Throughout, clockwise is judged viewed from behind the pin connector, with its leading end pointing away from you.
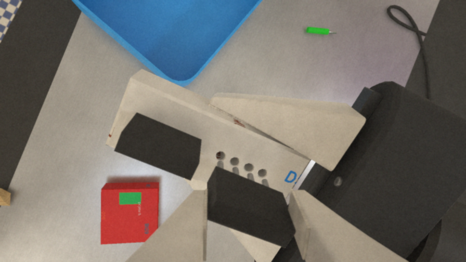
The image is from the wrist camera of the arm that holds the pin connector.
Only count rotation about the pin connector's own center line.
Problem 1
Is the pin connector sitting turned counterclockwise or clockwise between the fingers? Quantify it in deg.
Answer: clockwise, 24.3°
